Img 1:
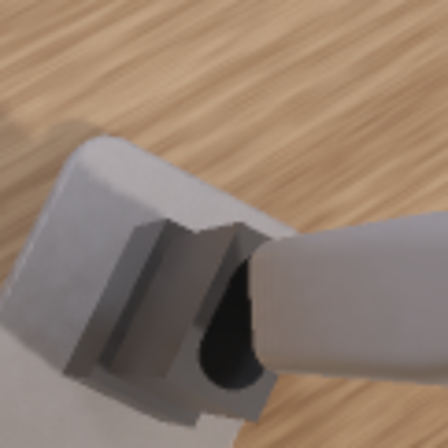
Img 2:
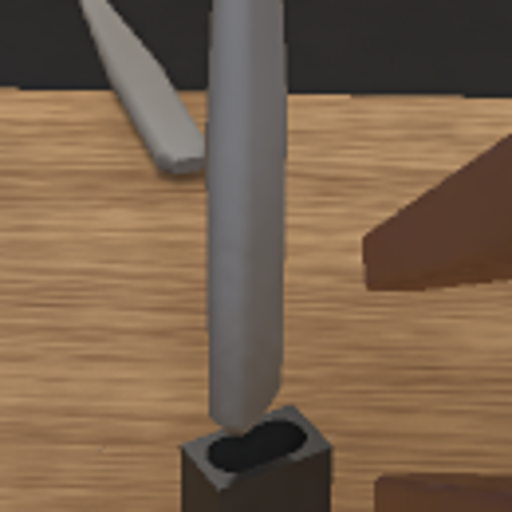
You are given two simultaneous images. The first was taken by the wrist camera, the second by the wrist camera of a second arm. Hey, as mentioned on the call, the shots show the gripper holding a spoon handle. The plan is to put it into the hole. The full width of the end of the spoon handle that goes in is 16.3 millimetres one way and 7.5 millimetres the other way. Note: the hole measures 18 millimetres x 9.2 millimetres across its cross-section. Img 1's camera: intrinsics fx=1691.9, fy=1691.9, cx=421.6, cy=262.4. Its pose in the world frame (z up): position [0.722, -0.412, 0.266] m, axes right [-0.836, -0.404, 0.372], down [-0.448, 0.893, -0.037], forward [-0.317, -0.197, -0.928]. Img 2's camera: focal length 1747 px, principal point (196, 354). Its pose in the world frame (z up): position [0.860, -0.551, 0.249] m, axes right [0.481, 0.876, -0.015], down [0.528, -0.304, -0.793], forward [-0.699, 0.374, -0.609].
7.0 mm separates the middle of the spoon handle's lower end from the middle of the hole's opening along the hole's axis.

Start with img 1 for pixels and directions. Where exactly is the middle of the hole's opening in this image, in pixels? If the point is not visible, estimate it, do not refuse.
(248, 322)
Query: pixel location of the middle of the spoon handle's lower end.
(271, 306)
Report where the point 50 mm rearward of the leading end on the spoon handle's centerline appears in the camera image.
(422, 299)
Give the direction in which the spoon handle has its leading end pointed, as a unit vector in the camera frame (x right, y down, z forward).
[-0.37, 0.04, 0.93]
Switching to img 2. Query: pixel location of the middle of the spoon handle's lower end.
(245, 417)
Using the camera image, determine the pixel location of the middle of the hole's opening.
(256, 445)
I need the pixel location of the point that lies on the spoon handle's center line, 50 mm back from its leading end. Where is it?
(246, 154)
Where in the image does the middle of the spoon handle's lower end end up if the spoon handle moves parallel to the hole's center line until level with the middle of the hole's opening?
(245, 449)
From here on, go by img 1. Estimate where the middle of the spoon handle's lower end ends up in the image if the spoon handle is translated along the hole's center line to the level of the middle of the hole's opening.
(255, 307)
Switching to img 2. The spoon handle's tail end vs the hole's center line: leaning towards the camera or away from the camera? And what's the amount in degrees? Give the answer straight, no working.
0 degrees
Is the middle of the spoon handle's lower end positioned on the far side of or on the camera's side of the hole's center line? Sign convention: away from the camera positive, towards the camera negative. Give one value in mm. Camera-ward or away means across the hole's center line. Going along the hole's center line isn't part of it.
-1
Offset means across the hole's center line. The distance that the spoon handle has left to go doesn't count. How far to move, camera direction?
1 mm away from the camera.
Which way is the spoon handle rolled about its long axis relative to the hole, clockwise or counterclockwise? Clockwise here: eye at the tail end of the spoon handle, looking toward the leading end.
Counterclockwise
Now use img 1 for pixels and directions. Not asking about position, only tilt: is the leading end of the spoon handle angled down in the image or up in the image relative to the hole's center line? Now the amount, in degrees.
0 degrees
